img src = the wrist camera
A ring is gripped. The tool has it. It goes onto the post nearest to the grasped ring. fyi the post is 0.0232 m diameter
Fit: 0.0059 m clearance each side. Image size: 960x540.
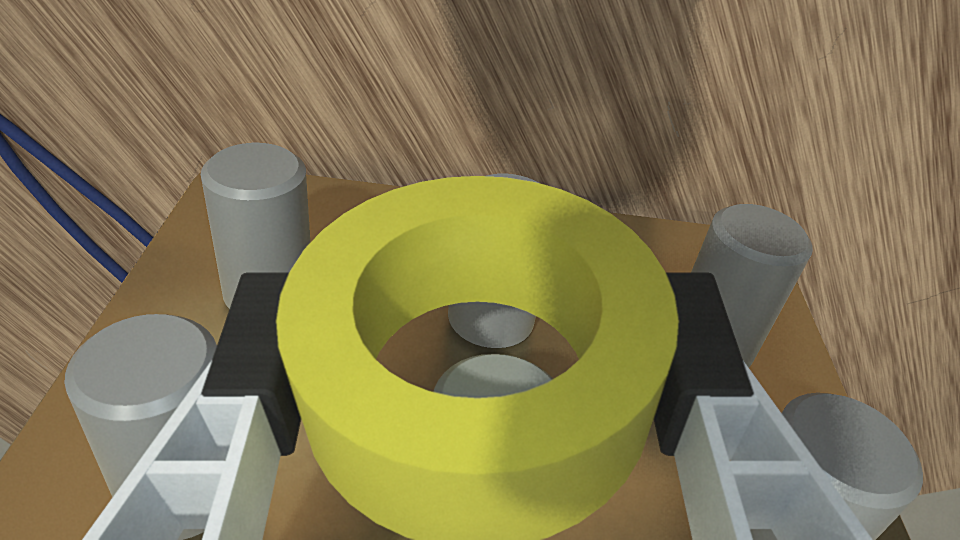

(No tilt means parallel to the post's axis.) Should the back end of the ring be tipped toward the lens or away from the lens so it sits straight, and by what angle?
Away from the lens, 5.0°

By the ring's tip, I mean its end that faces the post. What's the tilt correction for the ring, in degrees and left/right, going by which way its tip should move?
5.4° left

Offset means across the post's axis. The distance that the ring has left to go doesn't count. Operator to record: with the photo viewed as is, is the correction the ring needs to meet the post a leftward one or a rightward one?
Rightward

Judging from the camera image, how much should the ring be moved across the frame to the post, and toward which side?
5 mm toward the right

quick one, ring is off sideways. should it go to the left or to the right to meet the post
to the right
